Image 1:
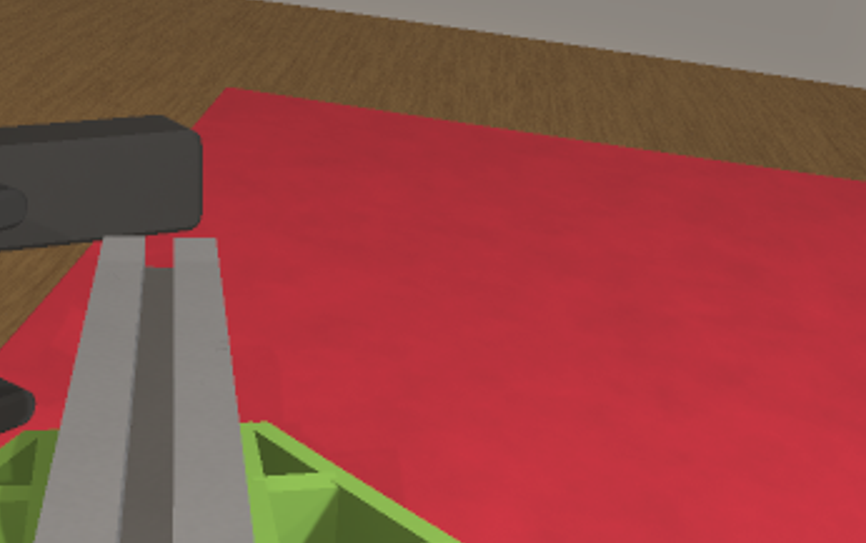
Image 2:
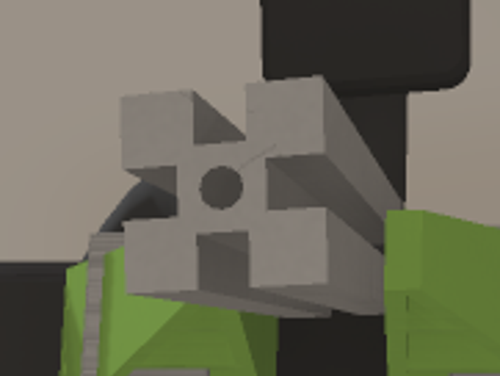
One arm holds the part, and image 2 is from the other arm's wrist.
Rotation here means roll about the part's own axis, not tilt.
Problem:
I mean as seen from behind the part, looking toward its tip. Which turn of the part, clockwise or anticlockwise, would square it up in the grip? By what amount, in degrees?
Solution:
Anticlockwise, 3°

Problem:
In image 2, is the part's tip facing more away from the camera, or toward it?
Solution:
Toward

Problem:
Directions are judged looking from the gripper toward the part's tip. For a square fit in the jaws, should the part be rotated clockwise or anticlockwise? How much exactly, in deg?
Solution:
Anticlockwise, 3°

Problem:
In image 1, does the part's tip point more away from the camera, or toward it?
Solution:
Away

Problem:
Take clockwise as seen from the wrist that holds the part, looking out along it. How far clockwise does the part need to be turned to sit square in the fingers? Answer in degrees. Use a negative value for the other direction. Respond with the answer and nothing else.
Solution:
-3

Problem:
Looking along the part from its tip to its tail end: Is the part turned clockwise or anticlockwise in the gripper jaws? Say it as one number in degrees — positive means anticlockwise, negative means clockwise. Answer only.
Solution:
3
